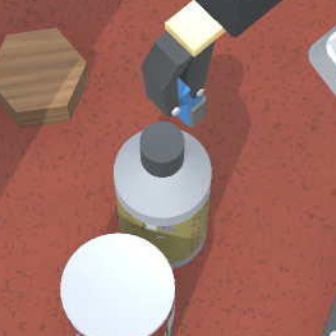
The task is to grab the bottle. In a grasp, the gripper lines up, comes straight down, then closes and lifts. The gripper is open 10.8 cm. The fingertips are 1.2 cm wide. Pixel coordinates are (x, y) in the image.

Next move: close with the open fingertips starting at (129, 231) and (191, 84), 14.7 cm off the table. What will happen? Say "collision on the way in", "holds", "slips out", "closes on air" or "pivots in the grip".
holds
